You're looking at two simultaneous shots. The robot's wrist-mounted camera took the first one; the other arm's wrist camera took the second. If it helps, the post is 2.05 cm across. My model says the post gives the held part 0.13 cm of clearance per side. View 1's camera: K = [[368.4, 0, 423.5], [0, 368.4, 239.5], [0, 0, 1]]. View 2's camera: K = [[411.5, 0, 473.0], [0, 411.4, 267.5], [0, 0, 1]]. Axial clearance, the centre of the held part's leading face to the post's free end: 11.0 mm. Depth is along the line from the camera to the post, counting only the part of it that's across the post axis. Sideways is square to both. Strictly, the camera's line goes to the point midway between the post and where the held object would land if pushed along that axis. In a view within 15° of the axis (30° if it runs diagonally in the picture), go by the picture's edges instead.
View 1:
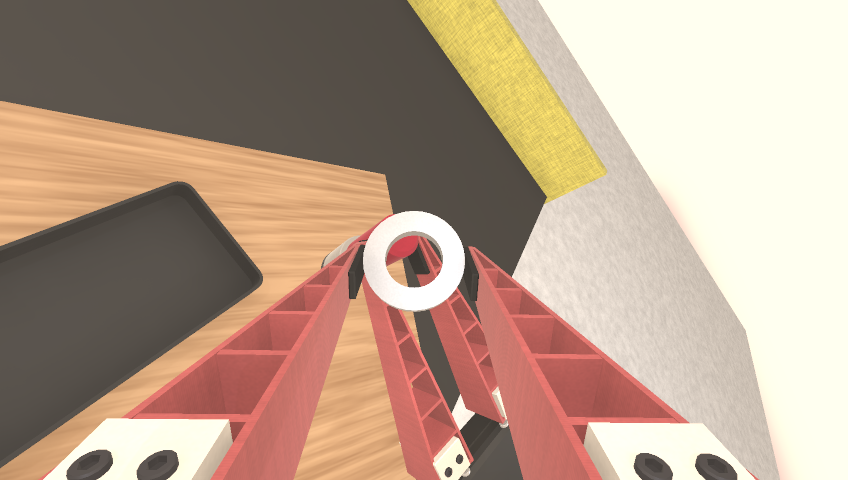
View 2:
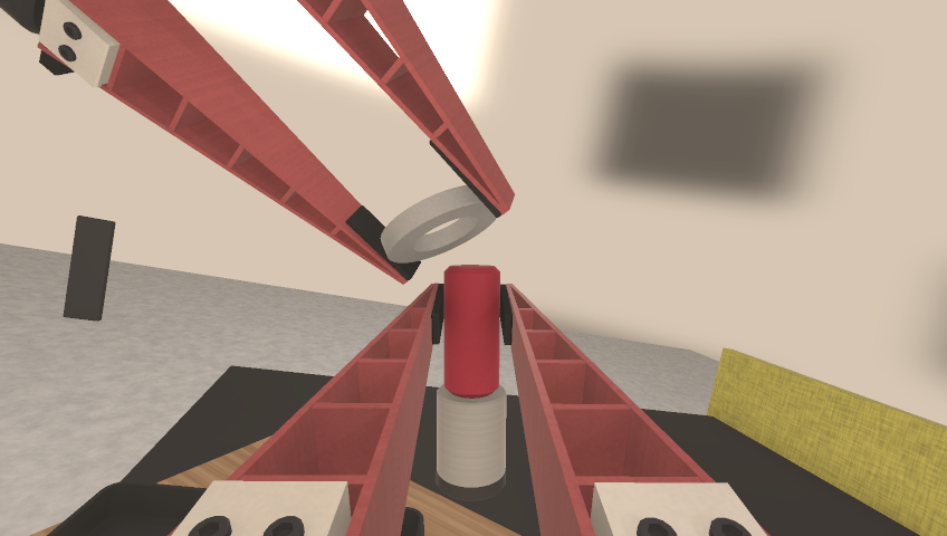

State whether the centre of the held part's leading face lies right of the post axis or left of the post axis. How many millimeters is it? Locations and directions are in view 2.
left, 9.1 mm
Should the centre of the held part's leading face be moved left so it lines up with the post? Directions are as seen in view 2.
no
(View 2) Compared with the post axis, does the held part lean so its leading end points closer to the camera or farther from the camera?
closer
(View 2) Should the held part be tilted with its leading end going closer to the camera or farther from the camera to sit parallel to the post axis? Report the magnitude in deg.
farther, 17°
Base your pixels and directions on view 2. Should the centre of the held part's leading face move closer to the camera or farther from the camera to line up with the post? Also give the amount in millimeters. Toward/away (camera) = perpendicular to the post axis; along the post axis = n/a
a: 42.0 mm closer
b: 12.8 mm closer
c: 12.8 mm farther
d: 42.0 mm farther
c
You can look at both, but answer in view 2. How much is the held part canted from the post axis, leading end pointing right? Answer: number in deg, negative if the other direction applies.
25
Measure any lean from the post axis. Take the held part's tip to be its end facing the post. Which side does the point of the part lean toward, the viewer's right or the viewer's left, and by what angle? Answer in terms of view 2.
The viewer's right, 25°
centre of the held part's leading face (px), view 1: x=414, y=262
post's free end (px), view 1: x=401, y=233
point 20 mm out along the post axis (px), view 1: x=424, y=219
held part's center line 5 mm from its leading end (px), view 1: x=414, y=259
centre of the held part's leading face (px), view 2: x=446, y=234
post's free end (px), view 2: x=472, y=266
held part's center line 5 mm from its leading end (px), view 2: x=440, y=221
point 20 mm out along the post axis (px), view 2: x=472, y=210
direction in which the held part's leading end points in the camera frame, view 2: [0.42, 0.89, -0.19]
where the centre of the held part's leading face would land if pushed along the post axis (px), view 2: x=446, y=268
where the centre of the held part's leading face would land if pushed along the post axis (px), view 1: x=401, y=267
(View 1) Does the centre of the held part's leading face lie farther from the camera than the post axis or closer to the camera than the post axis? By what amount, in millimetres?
closer, 8.2 mm
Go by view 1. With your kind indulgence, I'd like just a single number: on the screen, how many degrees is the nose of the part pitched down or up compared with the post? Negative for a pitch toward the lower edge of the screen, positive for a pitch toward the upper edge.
-13°
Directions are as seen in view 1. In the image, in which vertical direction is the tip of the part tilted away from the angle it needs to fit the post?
Down
